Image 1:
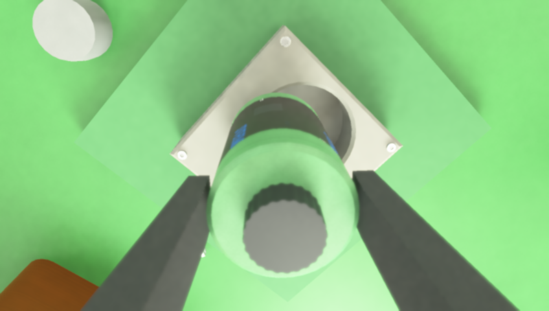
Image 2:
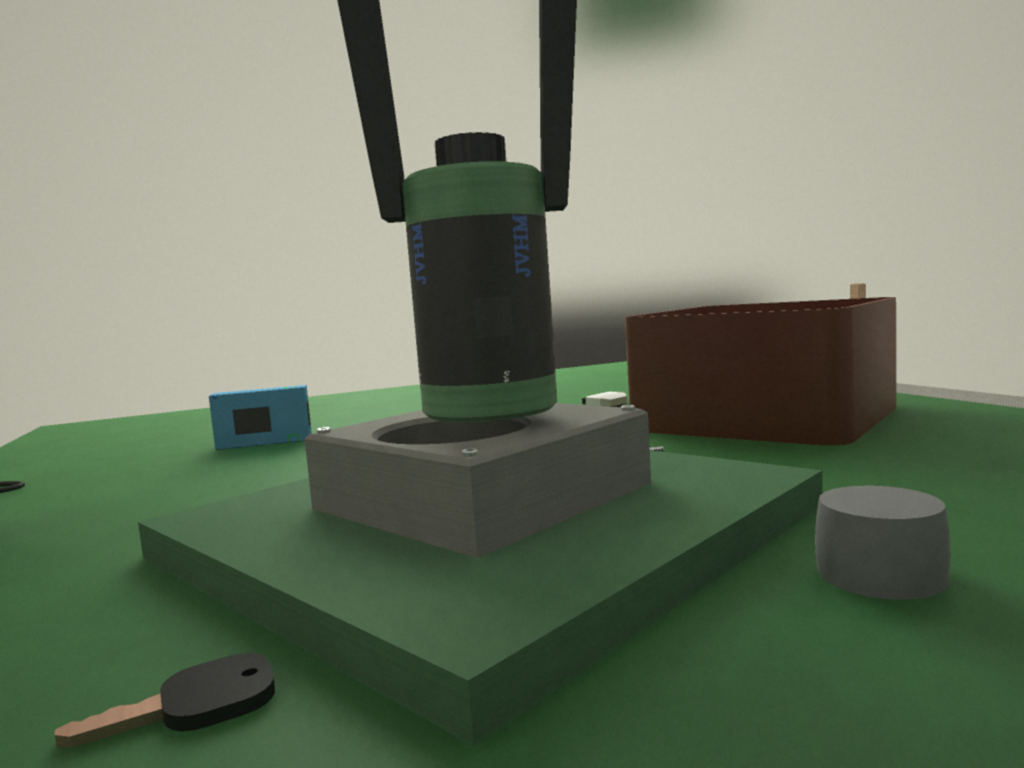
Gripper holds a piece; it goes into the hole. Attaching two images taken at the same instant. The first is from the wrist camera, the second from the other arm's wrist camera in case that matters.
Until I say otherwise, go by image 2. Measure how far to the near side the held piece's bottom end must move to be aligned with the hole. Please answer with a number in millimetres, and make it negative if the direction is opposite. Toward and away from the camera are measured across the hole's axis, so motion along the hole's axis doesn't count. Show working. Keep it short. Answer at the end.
Image 2: leading end at (490, 410), hole at (451, 427)
Image 1: leading end at (276, 138), hole at (302, 135)
Let g be the gap along the axis, d the offset away from image 2's camera, and s the offset to the right in image 2
s ≈ 15.0 mm
In image 2 it looks 5.0 mm out along the axis: 0.98 g + 0.18 d = 5.0
In image 1 it looks -3.2 mm out along the axis: 0.31 g + 0.92 d - 0.23 s = -3.2
Solving: g = 5.4 mm, d = -1.5 mm
Answer: -1.5

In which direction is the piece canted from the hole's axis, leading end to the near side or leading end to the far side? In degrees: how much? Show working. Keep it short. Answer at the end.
If it were straight, the piece would be seen about 81° from end-on
It's seen about 81° from end-on
Its tail end leans 81 - 81 = 0°
Answer: 0°
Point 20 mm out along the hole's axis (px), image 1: (306, 147)
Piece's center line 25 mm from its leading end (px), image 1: (277, 153)
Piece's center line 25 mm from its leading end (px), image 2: (485, 344)
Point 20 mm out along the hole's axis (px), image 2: (447, 374)
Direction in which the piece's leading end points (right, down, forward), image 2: [0.07, 0.99, 0.12]
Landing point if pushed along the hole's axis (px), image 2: (491, 424)
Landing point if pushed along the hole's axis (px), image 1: (276, 135)
